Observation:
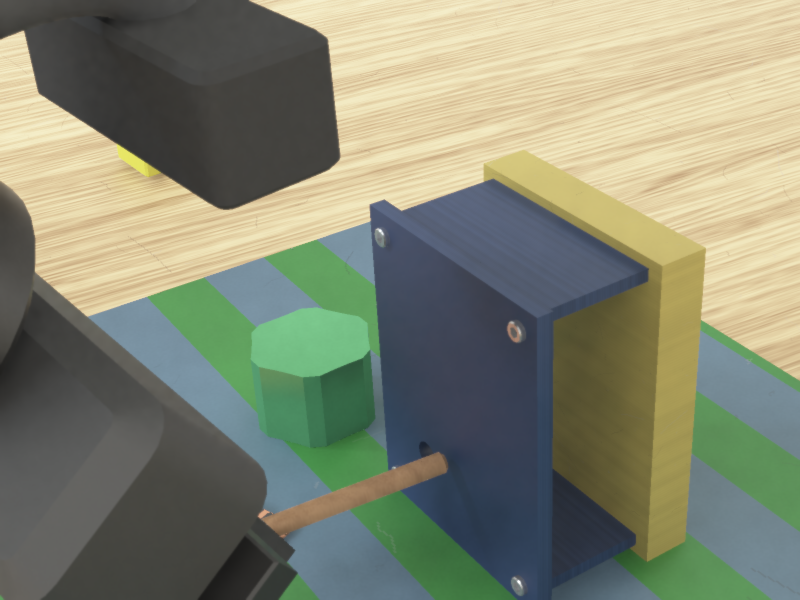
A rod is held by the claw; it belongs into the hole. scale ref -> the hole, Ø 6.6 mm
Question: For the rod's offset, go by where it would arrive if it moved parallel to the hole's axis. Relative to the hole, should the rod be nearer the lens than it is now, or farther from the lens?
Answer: Farther

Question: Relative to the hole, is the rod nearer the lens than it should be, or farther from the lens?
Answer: Nearer

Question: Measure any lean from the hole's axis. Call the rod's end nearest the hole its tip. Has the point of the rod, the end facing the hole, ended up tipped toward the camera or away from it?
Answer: Toward the camera

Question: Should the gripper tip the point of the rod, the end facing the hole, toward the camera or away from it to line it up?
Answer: Away from it

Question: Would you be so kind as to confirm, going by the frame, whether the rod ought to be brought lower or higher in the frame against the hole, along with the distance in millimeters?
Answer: Higher, 2.9 mm

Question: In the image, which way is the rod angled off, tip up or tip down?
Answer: Tip down

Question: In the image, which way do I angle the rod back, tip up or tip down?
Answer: Tip up

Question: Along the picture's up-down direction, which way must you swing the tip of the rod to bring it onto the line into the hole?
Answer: Upward
